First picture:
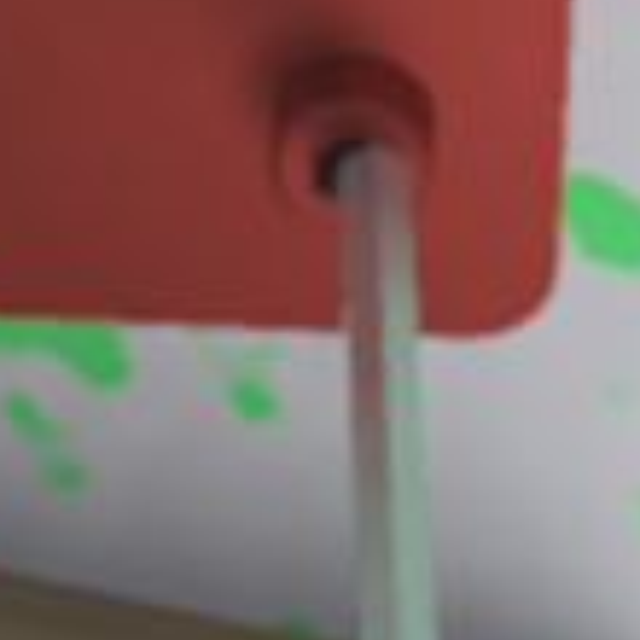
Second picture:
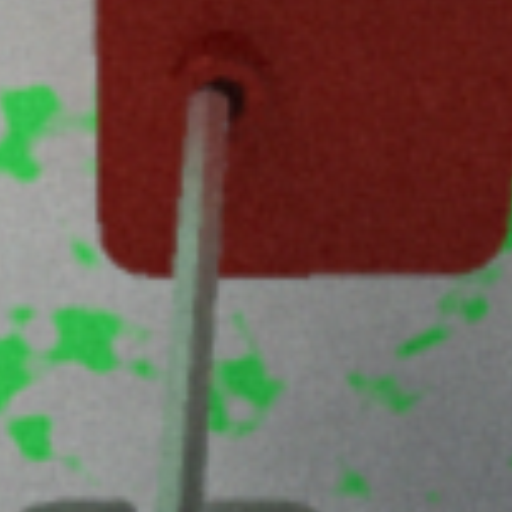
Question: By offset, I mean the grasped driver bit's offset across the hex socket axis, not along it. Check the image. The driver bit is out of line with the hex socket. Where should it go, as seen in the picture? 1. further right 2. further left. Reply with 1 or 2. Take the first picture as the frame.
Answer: 2
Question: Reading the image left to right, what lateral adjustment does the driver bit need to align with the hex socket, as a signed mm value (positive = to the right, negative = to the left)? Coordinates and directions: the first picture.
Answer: -1.0 mm
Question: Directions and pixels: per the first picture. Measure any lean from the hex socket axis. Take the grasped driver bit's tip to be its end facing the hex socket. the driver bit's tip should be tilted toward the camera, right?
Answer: yes
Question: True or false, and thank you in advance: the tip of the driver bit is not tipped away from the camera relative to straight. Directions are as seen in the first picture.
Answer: False
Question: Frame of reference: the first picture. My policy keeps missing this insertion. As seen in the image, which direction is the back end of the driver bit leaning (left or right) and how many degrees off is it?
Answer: Right, 4 degrees
